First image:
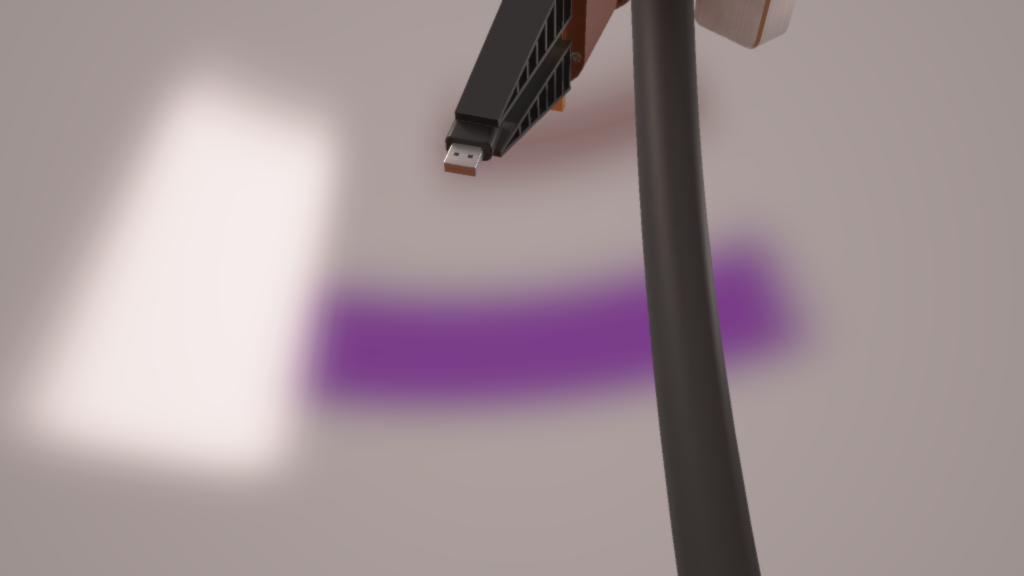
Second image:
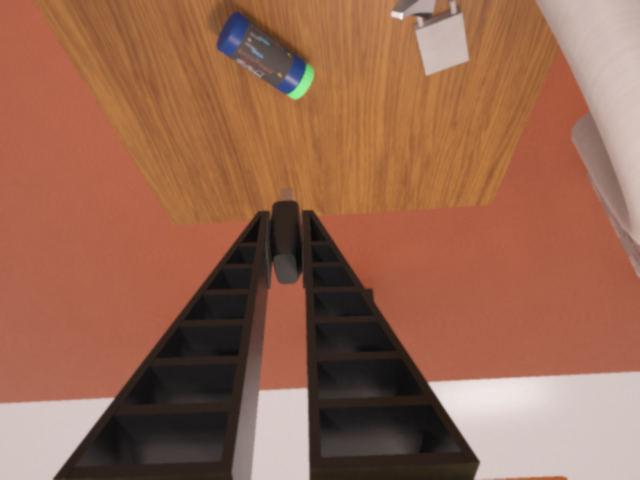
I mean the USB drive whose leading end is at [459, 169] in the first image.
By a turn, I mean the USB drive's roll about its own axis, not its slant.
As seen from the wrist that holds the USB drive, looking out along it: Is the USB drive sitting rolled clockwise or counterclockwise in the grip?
counterclockwise
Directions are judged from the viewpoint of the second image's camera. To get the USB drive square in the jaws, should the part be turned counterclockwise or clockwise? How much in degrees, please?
4.3° clockwise
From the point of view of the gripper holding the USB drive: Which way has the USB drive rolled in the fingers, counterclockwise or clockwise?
counterclockwise
